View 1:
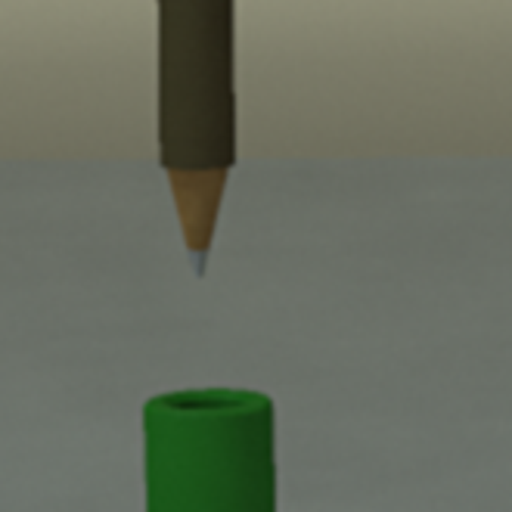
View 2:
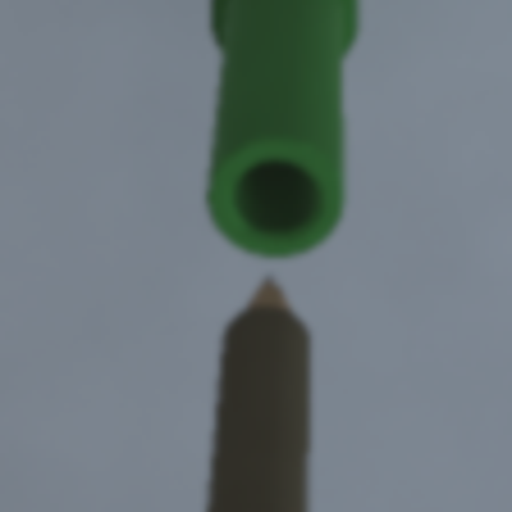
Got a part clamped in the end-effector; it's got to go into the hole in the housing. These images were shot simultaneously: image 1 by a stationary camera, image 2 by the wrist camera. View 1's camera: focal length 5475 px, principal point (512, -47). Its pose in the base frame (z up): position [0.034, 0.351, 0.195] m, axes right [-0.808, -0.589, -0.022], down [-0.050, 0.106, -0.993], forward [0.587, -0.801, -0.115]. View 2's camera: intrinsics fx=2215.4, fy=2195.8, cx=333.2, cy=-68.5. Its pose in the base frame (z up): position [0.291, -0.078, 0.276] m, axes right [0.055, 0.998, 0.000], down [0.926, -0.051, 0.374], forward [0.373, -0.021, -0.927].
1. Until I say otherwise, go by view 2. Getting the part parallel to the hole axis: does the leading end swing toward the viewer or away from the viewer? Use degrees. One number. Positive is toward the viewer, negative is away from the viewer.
1

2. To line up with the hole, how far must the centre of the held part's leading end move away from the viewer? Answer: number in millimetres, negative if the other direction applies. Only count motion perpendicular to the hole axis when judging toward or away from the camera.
-1.0

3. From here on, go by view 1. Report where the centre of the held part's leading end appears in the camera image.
(198, 276)

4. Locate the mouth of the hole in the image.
(208, 400)

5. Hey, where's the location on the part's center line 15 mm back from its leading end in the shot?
(197, 136)

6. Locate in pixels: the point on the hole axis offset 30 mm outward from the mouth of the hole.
(199, 120)

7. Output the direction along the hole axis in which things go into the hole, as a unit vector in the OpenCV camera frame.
[0.02, 0.99, 0.12]

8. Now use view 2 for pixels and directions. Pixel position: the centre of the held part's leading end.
(270, 277)

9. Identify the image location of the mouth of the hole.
(275, 200)

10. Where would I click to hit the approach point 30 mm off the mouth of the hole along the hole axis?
(267, 366)

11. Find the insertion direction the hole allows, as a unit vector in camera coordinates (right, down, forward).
[0.00, -0.37, 0.93]

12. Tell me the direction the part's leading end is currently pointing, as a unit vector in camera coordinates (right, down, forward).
[0.00, -0.35, 0.94]

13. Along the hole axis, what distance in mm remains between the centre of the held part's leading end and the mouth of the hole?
13.1 mm

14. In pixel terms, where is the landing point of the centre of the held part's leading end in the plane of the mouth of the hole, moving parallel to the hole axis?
(273, 209)

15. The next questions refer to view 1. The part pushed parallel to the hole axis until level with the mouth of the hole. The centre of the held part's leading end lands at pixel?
(202, 399)

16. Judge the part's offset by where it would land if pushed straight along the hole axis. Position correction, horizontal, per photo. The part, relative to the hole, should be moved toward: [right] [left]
Right

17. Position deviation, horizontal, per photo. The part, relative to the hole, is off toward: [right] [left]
Left
